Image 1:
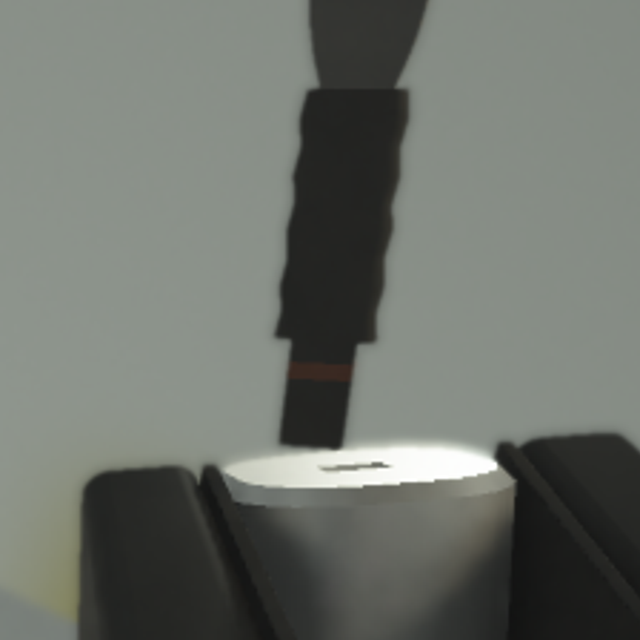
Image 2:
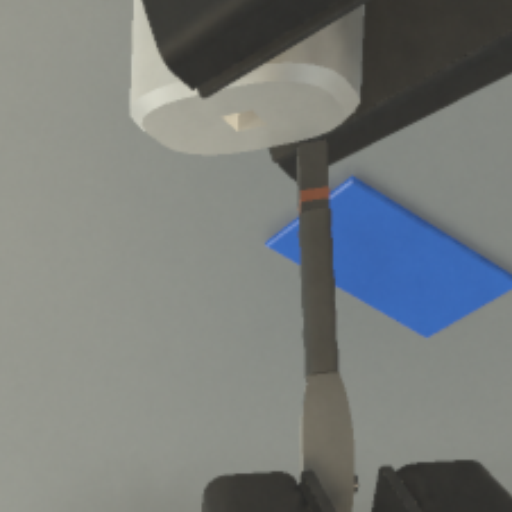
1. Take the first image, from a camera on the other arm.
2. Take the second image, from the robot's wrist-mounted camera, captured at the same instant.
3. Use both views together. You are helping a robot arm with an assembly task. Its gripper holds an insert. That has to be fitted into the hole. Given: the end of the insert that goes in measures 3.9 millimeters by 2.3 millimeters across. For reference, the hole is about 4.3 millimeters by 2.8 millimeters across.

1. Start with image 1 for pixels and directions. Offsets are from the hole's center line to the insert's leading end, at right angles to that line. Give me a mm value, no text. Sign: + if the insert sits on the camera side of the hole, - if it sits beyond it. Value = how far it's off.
5.7

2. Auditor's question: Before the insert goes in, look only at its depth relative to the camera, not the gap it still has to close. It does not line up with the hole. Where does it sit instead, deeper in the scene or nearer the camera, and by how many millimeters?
Nearer the camera, 5.7 mm

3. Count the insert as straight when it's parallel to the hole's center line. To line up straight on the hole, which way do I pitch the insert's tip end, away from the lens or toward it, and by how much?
Toward the lens, 5.0°

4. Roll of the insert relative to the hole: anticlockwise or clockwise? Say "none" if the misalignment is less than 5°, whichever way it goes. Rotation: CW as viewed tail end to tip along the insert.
Clockwise

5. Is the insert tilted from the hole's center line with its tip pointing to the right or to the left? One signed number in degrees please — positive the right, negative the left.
-6.4
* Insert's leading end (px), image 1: [310, 444]
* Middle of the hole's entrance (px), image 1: [354, 467]
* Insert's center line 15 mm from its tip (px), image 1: [343, 195]
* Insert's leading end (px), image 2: [311, 151]
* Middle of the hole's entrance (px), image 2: [244, 120]
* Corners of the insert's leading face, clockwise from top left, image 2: [298, 143], [326, 138], [323, 158], [296, 162]
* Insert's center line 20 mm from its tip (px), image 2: [321, 369]
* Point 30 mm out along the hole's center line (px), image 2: [230, 459]
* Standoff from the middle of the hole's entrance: 2.3 mm
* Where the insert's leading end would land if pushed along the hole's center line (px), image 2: [312, 124]
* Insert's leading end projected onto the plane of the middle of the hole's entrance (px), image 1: [310, 481]

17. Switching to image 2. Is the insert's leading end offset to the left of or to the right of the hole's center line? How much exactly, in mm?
5.8 mm right
